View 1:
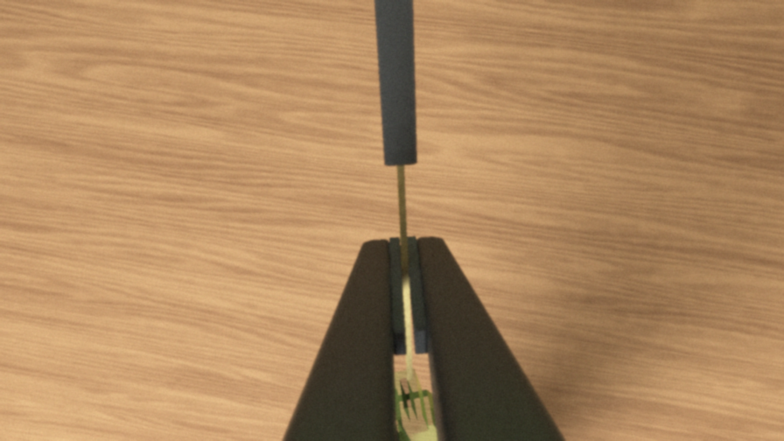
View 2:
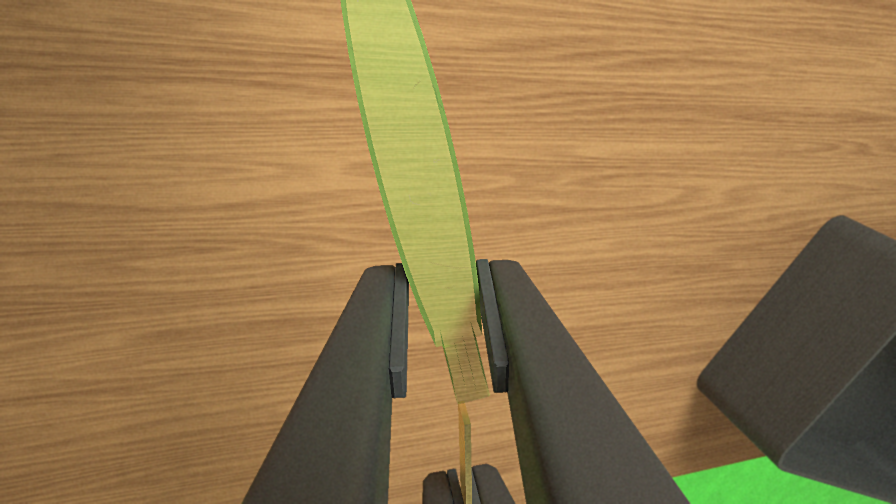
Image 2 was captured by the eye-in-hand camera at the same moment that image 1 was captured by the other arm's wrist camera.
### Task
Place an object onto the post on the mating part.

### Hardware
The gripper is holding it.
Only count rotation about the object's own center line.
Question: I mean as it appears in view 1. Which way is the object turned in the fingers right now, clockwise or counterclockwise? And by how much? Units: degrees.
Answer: 2° clockwise
